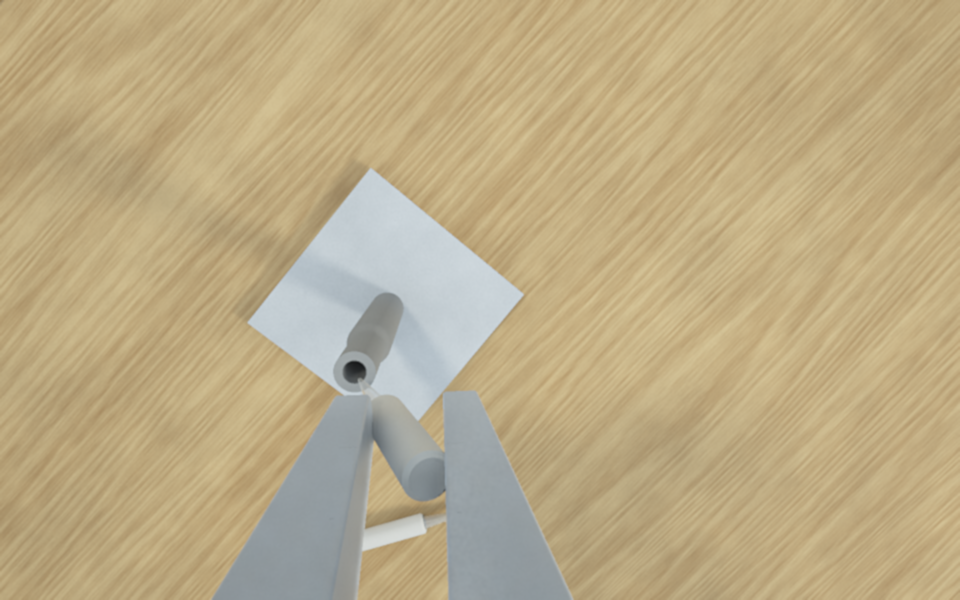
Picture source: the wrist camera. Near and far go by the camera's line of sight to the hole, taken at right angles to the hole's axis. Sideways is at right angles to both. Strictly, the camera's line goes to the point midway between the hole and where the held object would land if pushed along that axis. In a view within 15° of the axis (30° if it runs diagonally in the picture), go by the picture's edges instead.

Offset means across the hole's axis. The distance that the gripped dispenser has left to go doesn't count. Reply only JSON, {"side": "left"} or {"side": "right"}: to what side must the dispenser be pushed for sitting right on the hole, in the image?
{"side": "left"}

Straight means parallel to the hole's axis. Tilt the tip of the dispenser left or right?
Right

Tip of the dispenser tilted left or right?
Left
